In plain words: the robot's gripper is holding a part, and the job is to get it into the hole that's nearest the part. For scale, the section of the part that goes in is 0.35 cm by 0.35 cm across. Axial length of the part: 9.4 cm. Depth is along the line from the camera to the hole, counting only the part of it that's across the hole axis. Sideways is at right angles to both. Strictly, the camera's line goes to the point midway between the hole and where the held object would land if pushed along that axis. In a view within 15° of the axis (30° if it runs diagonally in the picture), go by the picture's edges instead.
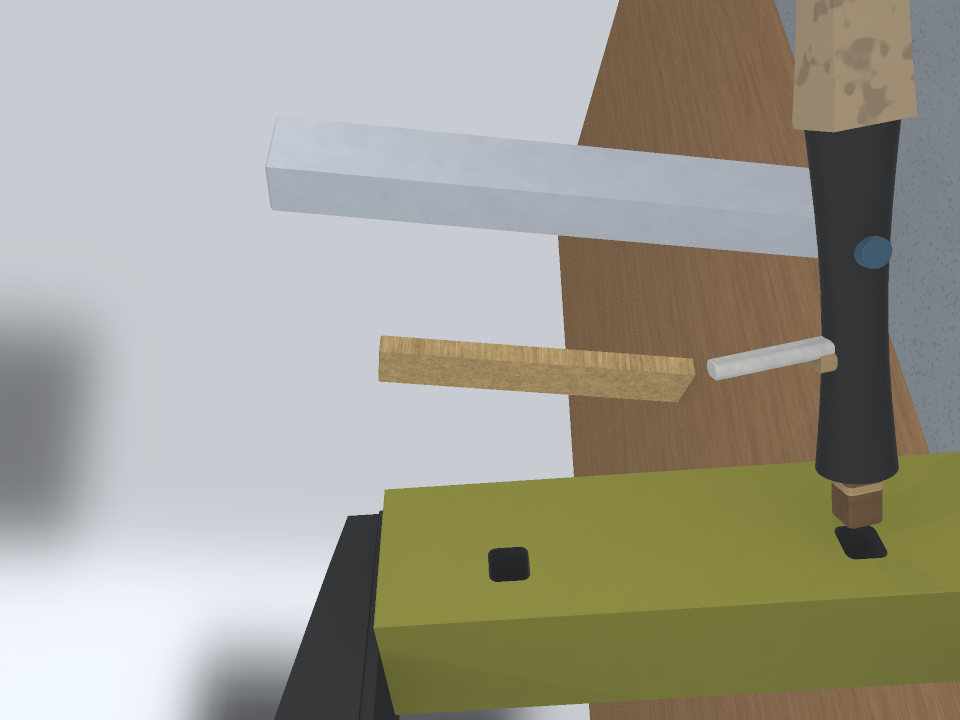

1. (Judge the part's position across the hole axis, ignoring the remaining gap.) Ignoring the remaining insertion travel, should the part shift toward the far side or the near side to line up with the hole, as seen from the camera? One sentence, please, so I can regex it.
It should shift toward the near side.

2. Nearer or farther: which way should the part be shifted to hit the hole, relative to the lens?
Nearer

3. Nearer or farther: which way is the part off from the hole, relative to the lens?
Farther

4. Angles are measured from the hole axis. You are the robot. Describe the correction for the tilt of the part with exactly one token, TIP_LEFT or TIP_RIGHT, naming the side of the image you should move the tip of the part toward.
TIP_LEFT

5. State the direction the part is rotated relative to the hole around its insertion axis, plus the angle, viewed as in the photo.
counterclockwise, 7°

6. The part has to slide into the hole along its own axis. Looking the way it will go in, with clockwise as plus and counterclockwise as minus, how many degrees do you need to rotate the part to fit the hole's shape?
+7°

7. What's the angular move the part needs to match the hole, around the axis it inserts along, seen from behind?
7 degrees clockwise

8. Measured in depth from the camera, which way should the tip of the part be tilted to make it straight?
Away from the camera

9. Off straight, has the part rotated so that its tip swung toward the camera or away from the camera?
Toward the camera

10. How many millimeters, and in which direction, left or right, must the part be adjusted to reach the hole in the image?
1.0 mm, right

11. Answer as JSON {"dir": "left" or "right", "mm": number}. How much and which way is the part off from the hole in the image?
{"dir": "left", "mm": 1.0}

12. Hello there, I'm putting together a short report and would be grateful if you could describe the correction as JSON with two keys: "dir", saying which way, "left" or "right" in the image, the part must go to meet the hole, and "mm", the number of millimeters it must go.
{"dir": "right", "mm": 1.0}
